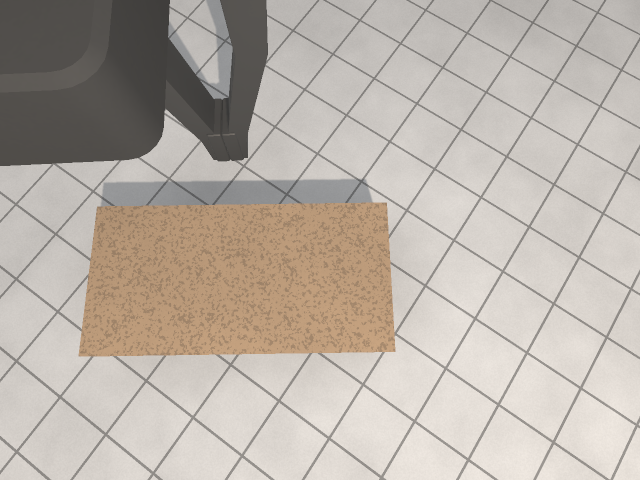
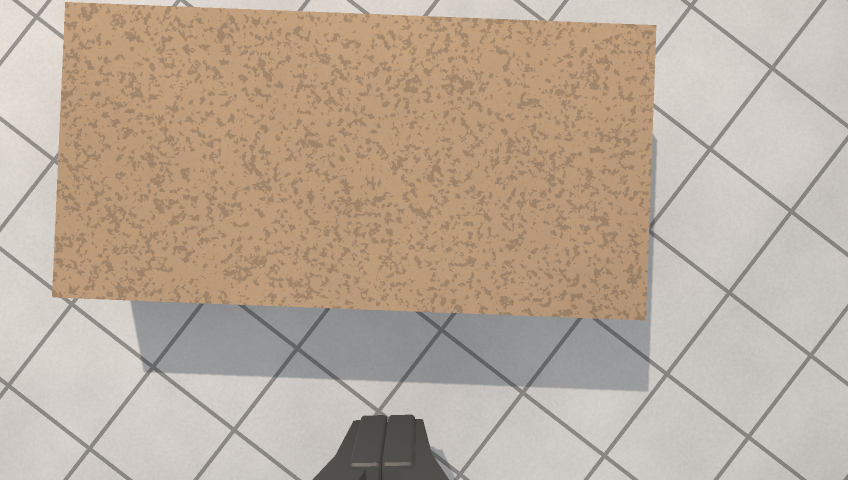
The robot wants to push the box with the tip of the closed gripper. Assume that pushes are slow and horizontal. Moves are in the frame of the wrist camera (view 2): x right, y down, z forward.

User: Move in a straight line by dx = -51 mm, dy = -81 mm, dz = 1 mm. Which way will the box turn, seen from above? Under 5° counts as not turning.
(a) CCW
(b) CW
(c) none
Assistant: b

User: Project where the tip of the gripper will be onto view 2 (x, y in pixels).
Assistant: (197, 149)

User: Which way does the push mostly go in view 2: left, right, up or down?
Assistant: up

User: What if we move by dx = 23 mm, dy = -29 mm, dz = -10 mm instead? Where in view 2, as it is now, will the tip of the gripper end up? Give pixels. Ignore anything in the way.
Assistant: (480, 351)

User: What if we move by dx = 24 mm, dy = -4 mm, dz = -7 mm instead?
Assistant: (484, 448)
